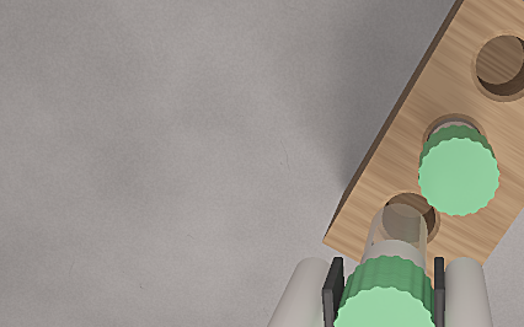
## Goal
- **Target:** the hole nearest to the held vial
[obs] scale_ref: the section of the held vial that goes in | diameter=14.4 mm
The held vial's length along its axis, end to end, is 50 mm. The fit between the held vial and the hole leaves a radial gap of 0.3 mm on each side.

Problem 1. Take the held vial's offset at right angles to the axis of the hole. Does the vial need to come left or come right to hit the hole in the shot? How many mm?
Right, 2.2 mm
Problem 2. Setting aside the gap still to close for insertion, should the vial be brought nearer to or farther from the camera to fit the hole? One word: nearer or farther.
farther
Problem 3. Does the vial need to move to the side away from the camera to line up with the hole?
Yes
